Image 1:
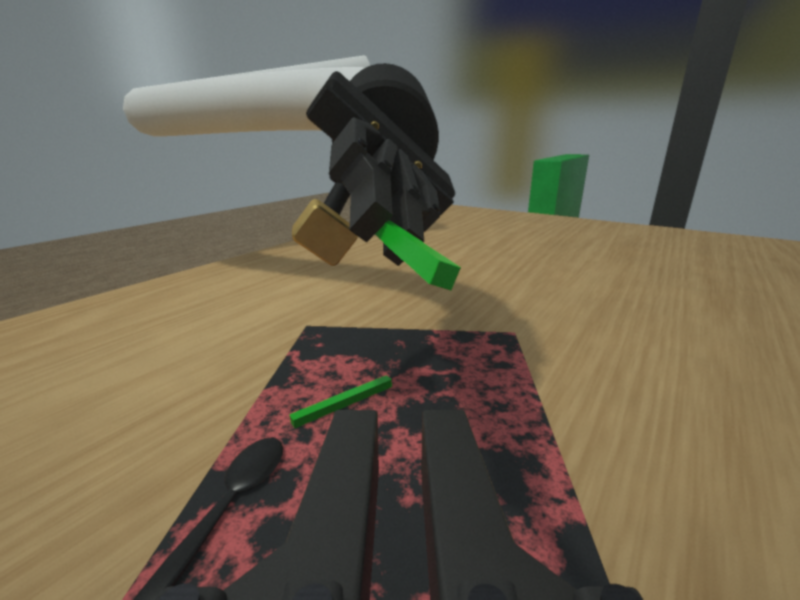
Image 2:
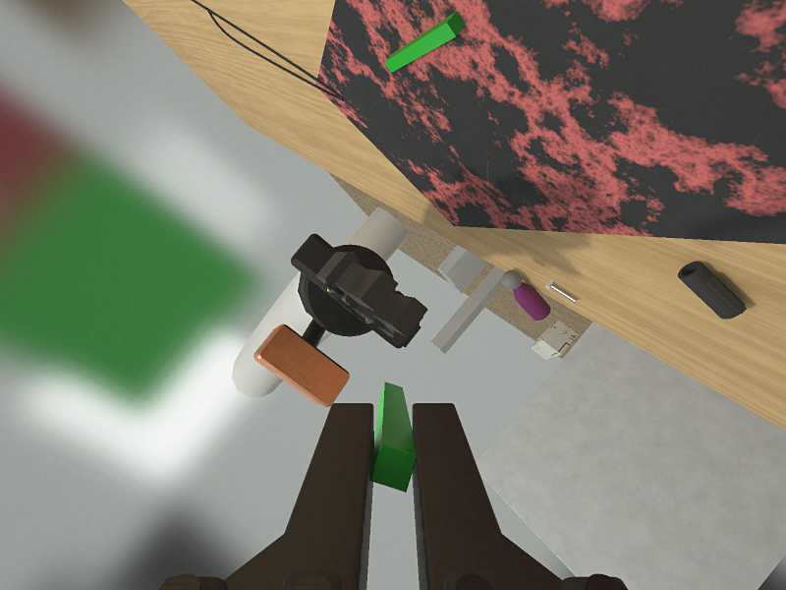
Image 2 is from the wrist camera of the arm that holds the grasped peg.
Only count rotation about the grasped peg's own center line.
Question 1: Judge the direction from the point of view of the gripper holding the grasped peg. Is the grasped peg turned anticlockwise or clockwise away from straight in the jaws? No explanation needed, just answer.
Clockwise
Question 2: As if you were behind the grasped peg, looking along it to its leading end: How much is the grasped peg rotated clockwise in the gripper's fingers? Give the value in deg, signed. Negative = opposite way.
+17.8
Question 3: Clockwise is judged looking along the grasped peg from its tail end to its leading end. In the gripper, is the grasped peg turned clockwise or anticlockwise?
Clockwise
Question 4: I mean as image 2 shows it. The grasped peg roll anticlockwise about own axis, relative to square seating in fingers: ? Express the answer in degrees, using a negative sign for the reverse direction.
-17.8
